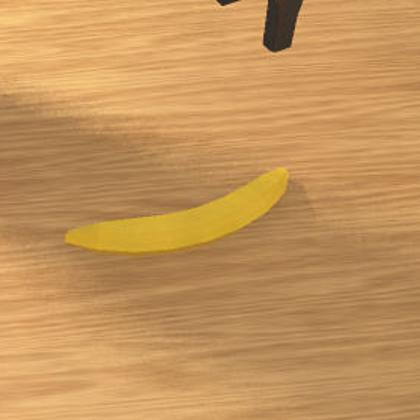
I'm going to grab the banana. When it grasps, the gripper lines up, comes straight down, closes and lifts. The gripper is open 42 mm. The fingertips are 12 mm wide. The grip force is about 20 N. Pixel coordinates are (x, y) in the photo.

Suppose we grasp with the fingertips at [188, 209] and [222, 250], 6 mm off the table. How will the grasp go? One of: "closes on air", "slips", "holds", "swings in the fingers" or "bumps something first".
holds
